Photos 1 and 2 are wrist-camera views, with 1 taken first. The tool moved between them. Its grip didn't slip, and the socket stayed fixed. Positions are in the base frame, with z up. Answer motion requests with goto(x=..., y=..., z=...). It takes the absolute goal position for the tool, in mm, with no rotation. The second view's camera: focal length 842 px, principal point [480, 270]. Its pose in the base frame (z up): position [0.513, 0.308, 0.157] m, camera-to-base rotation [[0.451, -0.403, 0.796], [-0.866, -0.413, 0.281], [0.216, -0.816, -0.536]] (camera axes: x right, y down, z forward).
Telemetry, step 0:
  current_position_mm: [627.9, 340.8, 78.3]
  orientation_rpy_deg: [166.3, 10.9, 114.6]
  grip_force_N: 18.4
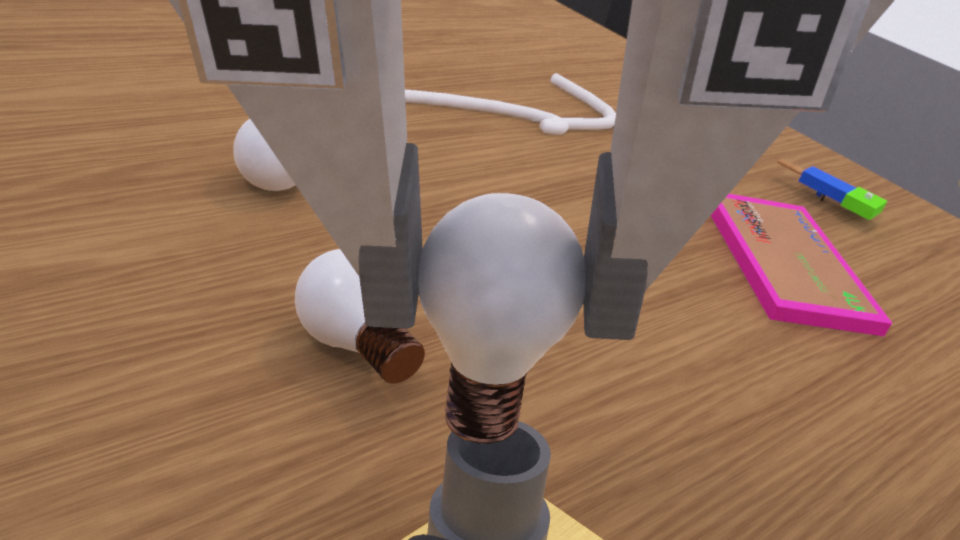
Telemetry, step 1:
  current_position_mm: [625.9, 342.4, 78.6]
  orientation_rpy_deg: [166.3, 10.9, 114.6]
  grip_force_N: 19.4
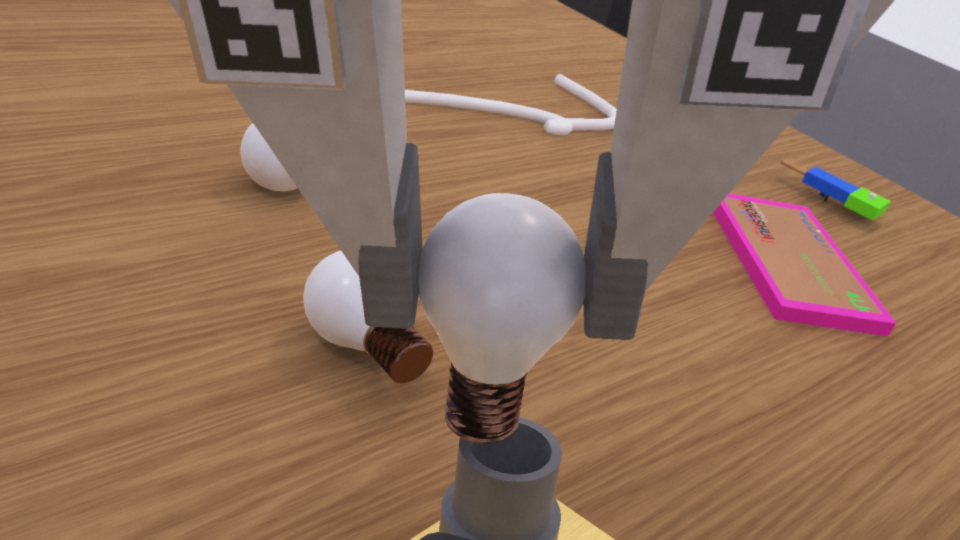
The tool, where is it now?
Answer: [625.9, 342.4, 78.6]
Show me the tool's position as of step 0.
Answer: [627.9, 340.8, 78.3]
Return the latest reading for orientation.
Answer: [166.3, 10.9, 114.6]
